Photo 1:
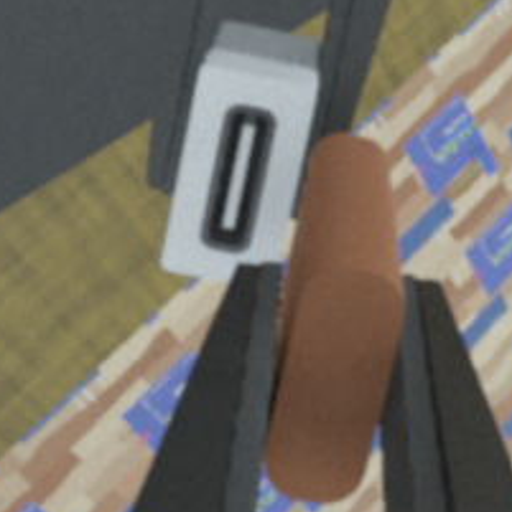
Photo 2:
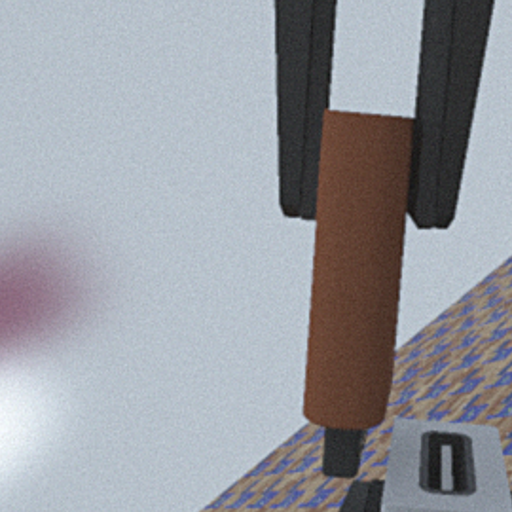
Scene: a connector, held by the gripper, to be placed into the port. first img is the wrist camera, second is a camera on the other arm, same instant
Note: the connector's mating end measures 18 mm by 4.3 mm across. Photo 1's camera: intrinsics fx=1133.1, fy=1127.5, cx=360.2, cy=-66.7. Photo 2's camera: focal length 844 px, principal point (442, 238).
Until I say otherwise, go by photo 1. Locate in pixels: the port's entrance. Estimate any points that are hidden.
(237, 179)
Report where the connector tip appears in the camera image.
(335, 201)
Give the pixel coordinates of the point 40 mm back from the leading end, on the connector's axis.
(333, 367)
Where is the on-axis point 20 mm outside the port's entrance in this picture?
(221, 246)
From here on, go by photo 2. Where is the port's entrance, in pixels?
(447, 460)
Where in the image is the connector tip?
(346, 450)
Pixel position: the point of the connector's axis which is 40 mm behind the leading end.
(370, 143)
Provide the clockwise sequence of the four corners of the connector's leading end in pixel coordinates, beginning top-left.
(338, 424), (369, 427), (356, 480), (320, 477)
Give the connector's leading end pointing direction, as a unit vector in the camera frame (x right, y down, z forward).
[-0.09, 0.99, 0.13]
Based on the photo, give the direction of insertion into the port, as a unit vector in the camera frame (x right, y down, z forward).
[-0.09, 0.99, 0.13]
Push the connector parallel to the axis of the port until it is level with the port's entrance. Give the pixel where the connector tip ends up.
(346, 451)
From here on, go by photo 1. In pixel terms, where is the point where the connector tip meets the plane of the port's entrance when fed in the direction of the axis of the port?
(335, 201)
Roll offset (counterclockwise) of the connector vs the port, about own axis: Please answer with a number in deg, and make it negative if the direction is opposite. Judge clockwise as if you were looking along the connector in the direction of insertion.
0
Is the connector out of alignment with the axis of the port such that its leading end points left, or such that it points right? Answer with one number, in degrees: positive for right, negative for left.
0
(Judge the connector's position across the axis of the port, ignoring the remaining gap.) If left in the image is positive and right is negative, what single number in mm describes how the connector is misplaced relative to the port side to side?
-13.1 mm
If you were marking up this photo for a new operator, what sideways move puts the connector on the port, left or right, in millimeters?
Left, 13.1 mm
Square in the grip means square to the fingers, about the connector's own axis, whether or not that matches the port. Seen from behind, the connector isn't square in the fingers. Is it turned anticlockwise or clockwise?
clockwise
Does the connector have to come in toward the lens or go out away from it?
in
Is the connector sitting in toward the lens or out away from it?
out
